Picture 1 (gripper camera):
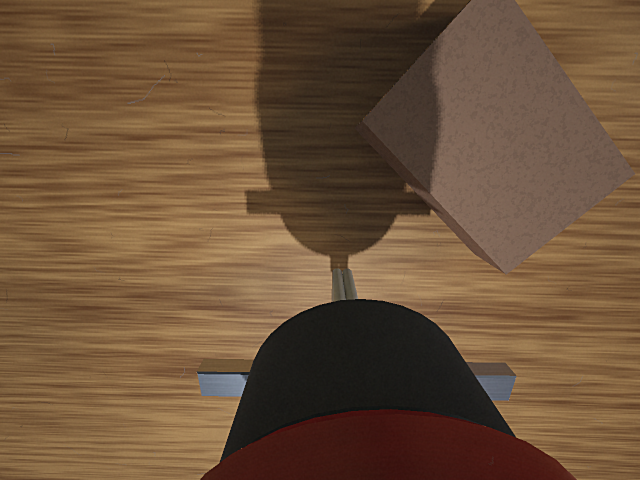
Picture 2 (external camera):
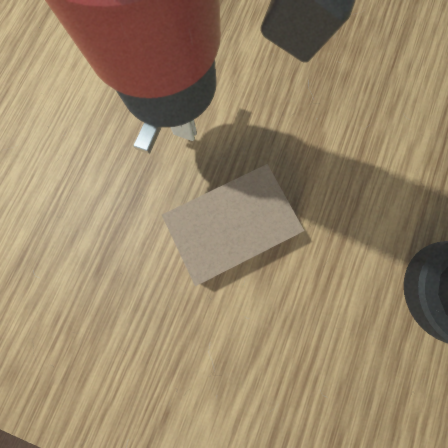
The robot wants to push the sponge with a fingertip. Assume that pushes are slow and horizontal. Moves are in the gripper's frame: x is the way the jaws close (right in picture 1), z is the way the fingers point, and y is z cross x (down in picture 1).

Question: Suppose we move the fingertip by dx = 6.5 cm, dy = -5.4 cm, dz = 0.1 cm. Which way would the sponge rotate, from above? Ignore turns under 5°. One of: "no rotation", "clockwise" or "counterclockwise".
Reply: counterclockwise
